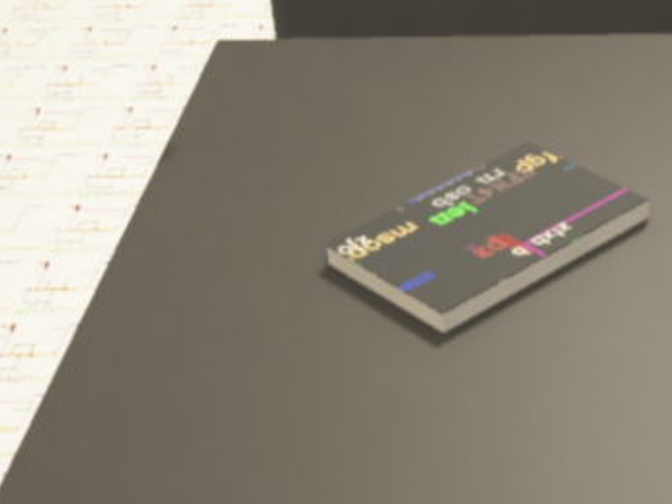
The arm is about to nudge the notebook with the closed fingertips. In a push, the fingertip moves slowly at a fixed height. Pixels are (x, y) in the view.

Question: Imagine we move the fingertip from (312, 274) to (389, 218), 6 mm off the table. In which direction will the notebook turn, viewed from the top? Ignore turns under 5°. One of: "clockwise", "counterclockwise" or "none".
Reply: clockwise
